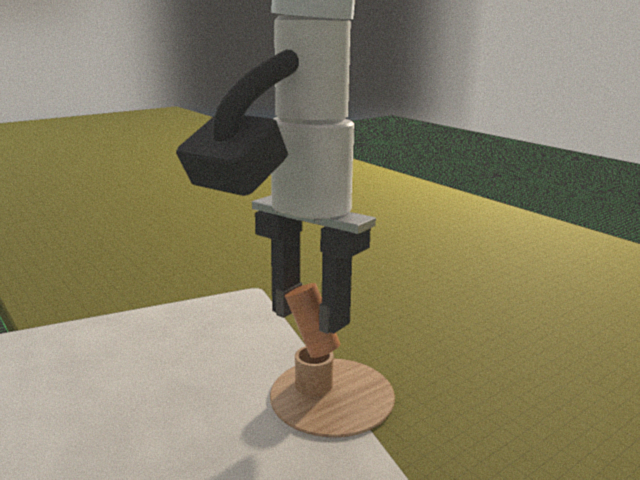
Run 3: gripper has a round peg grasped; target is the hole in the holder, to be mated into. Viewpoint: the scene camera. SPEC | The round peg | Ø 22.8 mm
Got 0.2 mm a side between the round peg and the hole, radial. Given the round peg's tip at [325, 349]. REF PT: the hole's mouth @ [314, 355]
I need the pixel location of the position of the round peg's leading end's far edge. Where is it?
[326, 344]

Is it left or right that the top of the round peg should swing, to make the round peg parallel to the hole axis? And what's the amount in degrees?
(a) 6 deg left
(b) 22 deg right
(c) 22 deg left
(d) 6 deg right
b

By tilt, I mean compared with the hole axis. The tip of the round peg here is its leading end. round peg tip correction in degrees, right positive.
-22

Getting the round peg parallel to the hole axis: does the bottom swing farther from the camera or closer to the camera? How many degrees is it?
Farther, 15 deg

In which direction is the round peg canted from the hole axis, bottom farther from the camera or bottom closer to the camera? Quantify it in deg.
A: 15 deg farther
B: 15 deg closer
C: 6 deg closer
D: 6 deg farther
B

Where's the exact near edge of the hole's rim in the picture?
[313, 364]

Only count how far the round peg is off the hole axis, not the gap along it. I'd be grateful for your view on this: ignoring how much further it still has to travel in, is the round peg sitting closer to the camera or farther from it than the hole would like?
closer

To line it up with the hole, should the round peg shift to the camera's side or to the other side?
the other side

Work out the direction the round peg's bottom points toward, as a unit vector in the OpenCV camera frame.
[0.37, 0.92, 0.11]

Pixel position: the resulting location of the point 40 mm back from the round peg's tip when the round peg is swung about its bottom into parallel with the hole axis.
[325, 298]

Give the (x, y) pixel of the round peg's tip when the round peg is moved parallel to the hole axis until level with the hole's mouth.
[324, 365]

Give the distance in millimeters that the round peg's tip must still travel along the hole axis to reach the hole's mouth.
12.7 mm
